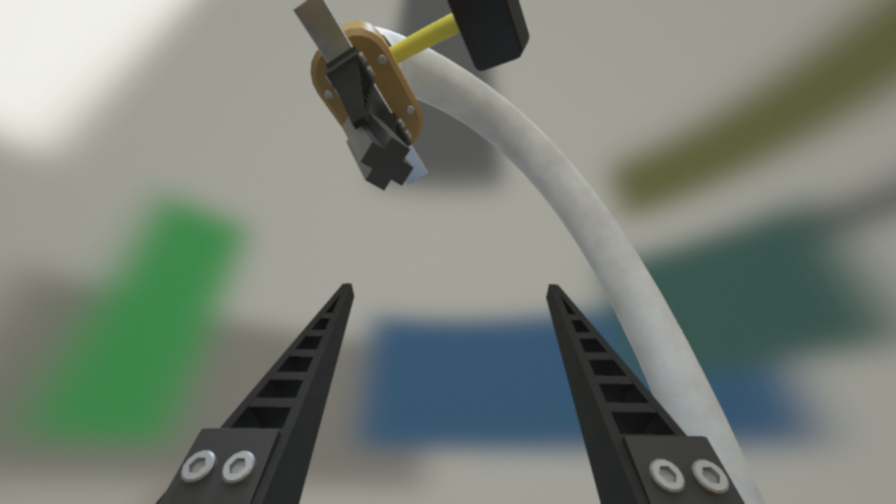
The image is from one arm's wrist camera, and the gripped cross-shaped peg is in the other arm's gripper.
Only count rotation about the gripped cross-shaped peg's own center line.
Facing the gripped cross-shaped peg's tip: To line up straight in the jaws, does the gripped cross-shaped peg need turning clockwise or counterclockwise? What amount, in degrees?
24° clockwise

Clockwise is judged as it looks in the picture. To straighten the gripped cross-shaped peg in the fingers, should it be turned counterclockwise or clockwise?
clockwise
